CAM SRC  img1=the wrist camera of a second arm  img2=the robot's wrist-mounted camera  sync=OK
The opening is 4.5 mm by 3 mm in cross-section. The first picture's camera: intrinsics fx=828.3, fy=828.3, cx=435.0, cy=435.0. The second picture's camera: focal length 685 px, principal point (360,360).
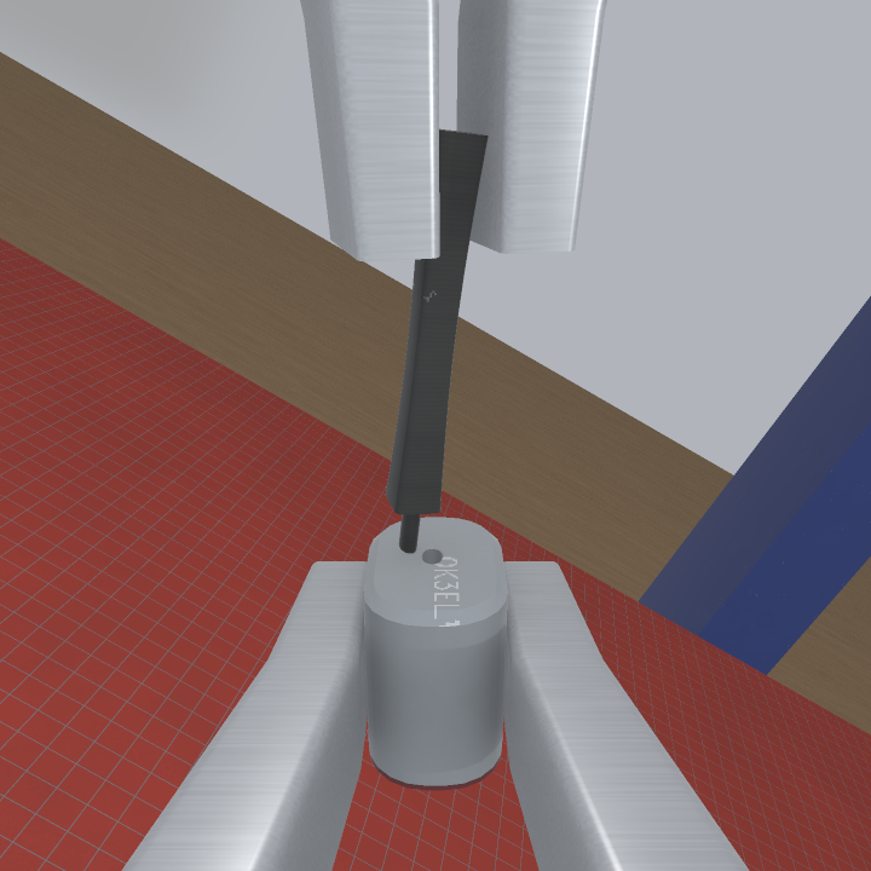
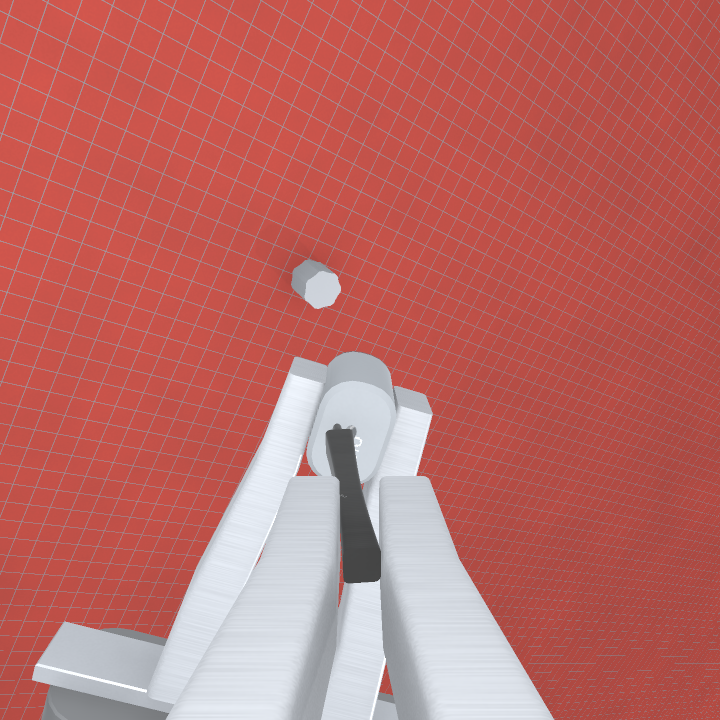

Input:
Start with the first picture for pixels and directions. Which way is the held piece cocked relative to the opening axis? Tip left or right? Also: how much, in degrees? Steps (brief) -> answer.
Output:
Tip at (407,547)
50 mm back along its center line: (448,187)
If it were straight, that would be at (402,185)
The difference has a component of 45.8 px right
At about 8.21 px/mm, that's 45.8 / 8.21 = 5.6 mm
Its tail end leans asin(5.6 / 50) = 6° that way, so its tip points left
So: left, 6°

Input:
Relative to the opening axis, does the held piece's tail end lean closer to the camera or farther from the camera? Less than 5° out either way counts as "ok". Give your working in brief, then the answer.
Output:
If it were straight, the held piece would be seen about 61° from end-on
It's seen about 61° from end-on
Its tail end leans 61 - 61 = 0°
So: ok

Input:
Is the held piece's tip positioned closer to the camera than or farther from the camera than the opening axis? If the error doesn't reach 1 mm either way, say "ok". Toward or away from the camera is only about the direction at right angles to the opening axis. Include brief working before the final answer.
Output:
The first picture: tip at (407,547), opening at (432,555)
The second picture: tip at (337,430), opening at (350,433)
Let g be the gap along the axis, d the offset away from the first picture's camera, and s the offset to the right in the first picture
s ≈ -3.5 mm
In the first picture it looks 1.3 mm out along the axis: 0.87 g + 0.49 d + 0.01 s = 1.3
In the second picture it looks -0.7 mm out along the axis: 0.39 g - 0.89 d + 0.22 s = -0.7
Solving: g = 1.3 mm, d = 0.5 mm
So: ok

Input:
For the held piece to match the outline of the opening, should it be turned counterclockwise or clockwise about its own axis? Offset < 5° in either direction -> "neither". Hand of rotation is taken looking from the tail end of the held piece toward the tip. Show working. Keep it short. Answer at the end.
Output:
Across its tip, its midline runs from (399,547) to (415,546)
Matched to the opening, that would run from (399,546) to (416,548)
So it's rolled about 17° counterclockwise
So: clockwise

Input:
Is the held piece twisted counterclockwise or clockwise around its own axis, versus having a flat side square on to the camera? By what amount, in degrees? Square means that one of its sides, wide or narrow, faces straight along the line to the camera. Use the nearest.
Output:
counterclockwise, 19°

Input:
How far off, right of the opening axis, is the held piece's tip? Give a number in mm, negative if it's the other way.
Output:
-3.5

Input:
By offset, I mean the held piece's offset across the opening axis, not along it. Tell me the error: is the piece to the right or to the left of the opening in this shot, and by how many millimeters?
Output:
To the left, 3.5 millimeters

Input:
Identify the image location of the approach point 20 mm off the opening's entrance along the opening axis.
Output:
(431,425)

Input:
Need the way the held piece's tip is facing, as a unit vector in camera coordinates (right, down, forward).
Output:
[-0.11, 0.93, 0.36]

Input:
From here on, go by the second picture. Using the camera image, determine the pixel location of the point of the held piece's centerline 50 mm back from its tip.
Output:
(358,544)

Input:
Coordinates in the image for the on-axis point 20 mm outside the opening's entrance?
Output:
(349,468)

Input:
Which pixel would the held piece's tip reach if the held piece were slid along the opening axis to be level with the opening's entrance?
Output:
(337,428)

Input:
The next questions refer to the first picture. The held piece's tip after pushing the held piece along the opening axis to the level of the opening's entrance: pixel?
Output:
(407,554)

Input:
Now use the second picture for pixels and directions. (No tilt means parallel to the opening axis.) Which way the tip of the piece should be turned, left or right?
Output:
It should be turned to the right.

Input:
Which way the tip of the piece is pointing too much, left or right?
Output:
It points too much to the left.
